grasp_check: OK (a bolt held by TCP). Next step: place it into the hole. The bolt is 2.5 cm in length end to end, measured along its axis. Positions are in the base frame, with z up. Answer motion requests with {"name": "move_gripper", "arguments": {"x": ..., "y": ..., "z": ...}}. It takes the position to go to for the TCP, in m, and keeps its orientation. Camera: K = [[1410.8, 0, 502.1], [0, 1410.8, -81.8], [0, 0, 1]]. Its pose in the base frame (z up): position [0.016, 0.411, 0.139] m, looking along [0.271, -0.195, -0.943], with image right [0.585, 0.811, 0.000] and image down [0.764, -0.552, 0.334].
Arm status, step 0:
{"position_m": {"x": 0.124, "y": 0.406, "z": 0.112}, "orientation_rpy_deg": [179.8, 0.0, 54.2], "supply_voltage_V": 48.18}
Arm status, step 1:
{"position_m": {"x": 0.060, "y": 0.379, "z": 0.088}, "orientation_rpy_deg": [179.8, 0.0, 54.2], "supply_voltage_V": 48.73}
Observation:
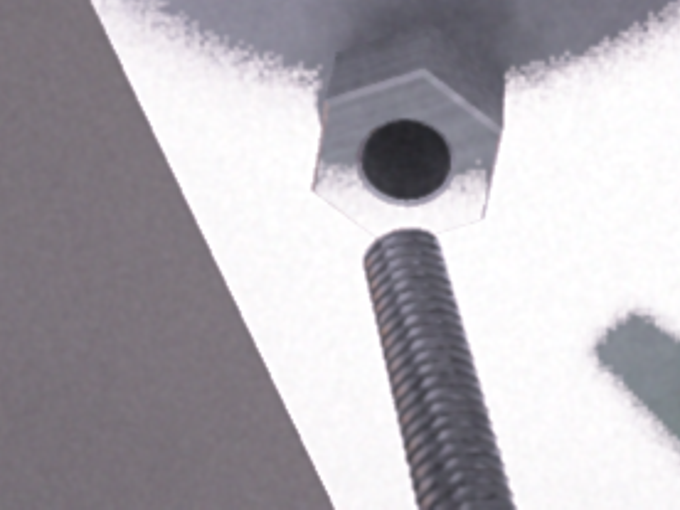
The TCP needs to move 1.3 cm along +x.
{"name": "move_gripper", "arguments": {"x": 0.073, "y": 0.379, "z": 0.088}}

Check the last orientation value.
[179.8, 0.0, 54.2]
